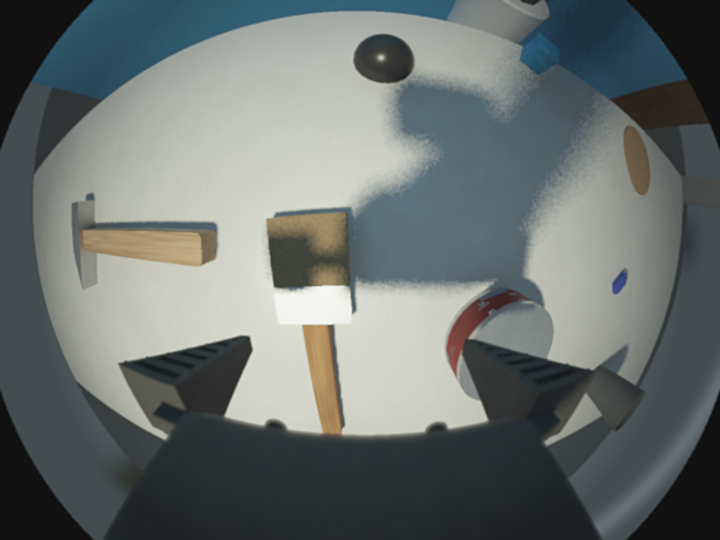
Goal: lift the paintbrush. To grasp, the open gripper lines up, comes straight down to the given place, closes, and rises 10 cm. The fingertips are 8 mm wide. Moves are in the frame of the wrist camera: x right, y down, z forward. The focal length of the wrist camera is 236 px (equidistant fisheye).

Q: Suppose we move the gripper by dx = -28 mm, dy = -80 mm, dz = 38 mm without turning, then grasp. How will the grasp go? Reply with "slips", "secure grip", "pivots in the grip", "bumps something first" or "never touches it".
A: never touches it

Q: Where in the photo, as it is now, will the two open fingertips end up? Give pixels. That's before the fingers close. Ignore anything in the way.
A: (240, 202) and (395, 199)

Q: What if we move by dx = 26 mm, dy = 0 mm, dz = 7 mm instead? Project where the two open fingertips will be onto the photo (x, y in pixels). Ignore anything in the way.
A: (306, 343) and (499, 338)

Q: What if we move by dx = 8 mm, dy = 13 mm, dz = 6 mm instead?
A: (272, 364) and (469, 364)

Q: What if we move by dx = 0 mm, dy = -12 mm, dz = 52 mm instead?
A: (283, 304) and (432, 307)

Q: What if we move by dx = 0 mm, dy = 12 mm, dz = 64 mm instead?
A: (290, 333) and (426, 335)

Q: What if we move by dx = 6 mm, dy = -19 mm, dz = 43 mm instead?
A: (287, 295) and (445, 297)
